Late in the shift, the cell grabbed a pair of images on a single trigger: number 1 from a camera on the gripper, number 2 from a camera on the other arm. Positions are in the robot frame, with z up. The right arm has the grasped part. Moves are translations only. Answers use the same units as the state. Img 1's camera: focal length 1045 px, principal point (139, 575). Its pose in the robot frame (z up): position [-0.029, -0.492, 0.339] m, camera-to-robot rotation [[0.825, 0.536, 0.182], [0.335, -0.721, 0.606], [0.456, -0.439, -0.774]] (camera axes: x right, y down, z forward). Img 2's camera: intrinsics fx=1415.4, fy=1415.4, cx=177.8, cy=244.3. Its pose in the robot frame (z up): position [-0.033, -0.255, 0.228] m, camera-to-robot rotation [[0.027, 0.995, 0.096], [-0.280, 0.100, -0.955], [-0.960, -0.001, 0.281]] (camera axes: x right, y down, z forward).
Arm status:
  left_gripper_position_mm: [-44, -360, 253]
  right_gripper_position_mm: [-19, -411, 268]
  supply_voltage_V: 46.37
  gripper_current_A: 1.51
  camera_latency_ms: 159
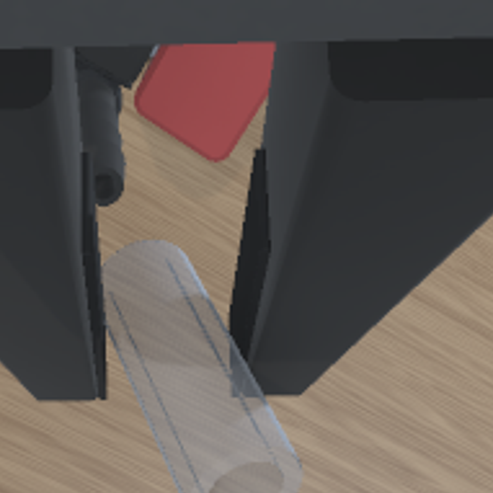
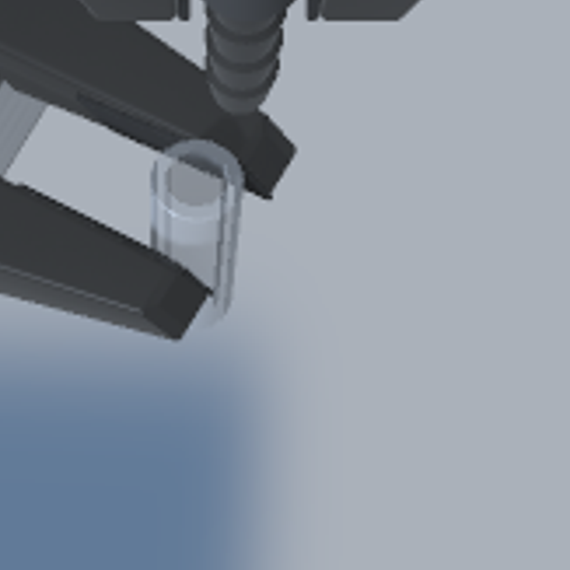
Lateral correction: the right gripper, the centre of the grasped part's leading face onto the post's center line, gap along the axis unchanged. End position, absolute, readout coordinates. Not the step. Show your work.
Now at [-19, -411, 268]
Move by [0, -1, -4]
x: -19 + 0 = -19
y: -411 - 1 = -412
z: 268 - 4 = 264
=> [-19, -412, 264]
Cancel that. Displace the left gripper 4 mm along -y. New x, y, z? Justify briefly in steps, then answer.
Now at [-44, -360, 253]
Move by [0, -4, 0]
x: -44 + 0 = -44
y: -360 - 4 = -364
z: 253 + 0 = 253
=> [-44, -364, 253]
